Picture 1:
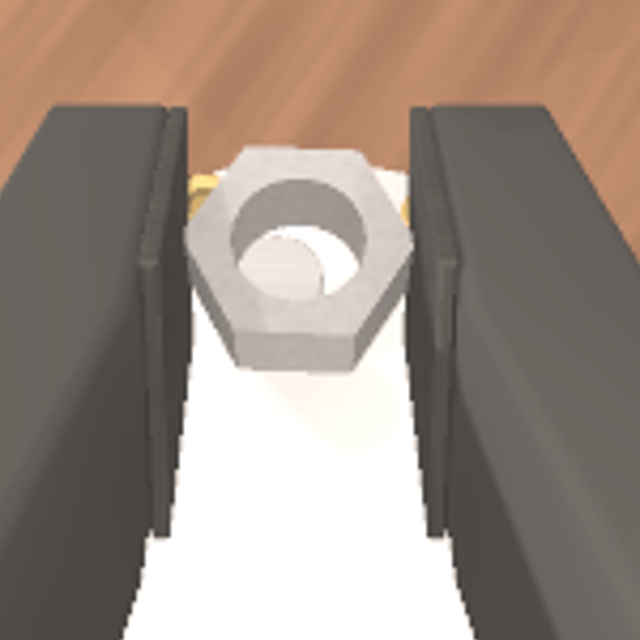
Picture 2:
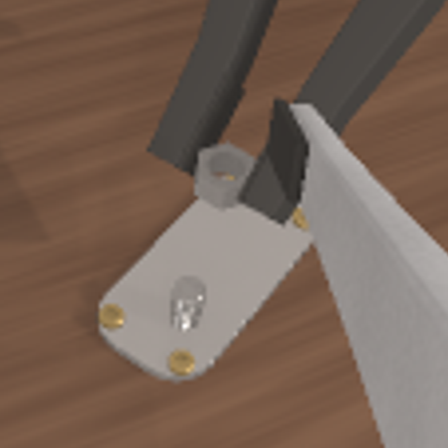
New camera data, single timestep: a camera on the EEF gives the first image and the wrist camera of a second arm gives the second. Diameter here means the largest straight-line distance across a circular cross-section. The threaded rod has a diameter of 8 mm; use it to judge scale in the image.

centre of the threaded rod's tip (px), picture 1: (276, 275)
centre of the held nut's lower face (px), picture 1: (298, 283)
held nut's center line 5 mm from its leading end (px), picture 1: (298, 250)
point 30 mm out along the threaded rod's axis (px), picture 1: (279, 87)
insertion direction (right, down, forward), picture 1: [-0.02, 0.42, 0.91]
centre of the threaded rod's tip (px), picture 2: (190, 288)
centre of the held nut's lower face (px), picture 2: (222, 186)
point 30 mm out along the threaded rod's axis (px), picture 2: (203, 204)
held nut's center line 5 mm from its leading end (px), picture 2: (225, 171)
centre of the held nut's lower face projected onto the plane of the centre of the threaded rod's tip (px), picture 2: (210, 254)
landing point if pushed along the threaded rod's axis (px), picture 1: (293, 408)

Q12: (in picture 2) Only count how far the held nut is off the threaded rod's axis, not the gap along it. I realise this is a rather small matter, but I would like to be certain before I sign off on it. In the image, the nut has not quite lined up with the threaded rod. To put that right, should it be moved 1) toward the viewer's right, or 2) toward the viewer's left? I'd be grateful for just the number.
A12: 2

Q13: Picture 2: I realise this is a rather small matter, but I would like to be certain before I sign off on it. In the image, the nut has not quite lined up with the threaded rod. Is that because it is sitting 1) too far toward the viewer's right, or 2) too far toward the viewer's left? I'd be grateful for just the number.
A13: 1

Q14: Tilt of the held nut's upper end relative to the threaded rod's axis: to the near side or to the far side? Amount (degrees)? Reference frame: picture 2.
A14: 0°

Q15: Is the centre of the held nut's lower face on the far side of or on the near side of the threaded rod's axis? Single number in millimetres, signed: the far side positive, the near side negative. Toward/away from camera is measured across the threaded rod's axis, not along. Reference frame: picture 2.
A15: +11.1

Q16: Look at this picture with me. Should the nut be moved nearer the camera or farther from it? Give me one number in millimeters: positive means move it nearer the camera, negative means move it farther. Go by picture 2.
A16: +11.1 mm

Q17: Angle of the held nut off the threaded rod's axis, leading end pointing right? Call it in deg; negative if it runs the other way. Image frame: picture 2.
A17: -1
